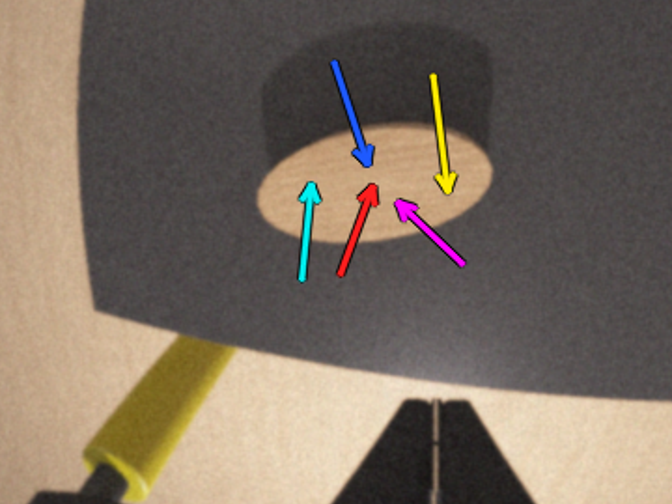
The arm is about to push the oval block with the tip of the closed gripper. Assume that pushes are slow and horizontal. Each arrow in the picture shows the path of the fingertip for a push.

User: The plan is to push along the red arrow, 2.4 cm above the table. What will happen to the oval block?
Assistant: It slides along with almost no turn.
